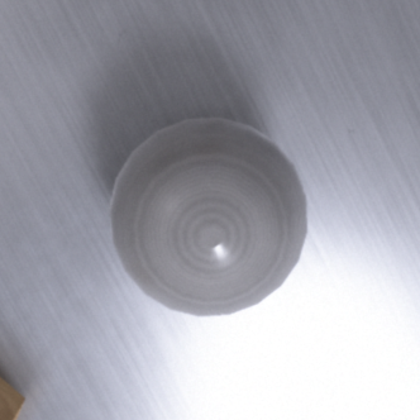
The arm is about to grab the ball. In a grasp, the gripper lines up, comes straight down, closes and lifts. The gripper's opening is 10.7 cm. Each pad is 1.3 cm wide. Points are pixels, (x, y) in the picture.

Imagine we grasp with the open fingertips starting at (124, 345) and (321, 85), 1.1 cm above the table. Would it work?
Yes
